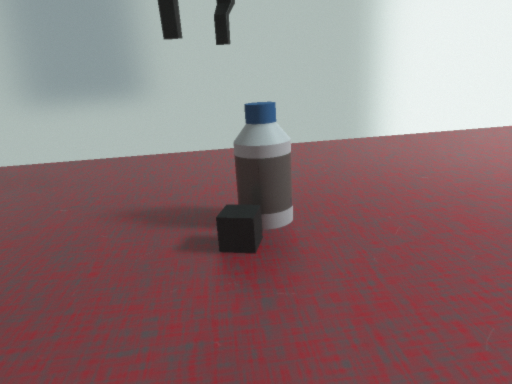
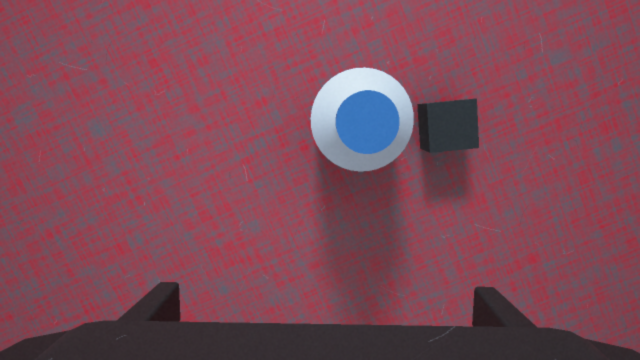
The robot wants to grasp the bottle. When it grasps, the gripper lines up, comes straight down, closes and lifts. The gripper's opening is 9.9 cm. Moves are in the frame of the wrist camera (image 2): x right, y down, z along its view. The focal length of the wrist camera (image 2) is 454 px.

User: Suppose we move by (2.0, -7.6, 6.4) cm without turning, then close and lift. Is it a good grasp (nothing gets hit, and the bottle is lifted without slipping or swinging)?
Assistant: Yes.

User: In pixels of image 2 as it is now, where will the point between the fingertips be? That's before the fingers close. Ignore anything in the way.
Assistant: (366, 108)

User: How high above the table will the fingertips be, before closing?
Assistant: 9.2 cm

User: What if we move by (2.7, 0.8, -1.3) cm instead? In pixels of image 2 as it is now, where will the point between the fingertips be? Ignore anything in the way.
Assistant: (411, 343)

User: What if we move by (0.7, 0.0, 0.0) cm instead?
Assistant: (346, 304)

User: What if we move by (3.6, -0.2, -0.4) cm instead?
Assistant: (436, 300)

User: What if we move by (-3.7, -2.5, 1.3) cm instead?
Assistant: (223, 227)

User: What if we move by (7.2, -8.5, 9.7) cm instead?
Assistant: (454, 101)

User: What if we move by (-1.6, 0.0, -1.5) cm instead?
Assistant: (273, 318)

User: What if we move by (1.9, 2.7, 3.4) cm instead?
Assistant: (371, 346)
